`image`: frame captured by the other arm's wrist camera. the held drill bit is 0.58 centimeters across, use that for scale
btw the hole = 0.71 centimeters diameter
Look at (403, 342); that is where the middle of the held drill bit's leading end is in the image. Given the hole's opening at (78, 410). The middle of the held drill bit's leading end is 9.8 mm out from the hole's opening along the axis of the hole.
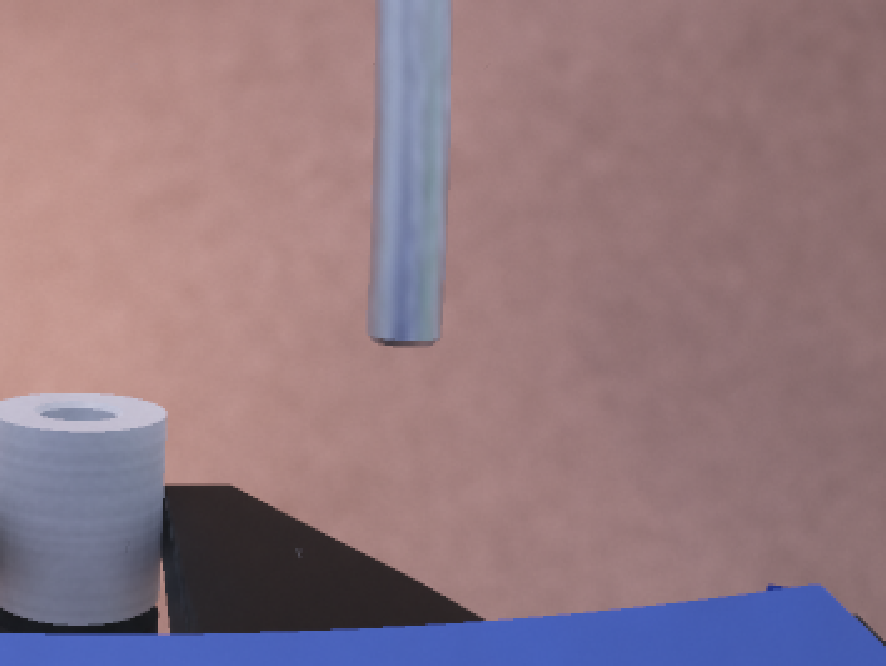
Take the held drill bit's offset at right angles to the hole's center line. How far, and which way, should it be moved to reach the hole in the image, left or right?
26.6 mm left

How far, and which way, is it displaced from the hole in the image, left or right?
26.6 mm right

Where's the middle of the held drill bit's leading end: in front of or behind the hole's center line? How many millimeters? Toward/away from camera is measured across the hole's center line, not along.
In front, 15.9 mm

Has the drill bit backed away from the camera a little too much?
No

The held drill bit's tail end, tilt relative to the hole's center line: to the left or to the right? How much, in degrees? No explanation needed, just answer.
0.0°

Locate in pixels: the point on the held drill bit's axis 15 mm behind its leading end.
(411, 141)

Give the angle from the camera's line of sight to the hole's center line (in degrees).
77.3°

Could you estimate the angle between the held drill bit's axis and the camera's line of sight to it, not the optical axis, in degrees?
81.4°

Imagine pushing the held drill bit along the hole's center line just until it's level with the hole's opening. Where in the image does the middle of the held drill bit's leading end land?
(394, 468)

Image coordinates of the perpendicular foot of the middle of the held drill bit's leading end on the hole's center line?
(80, 304)
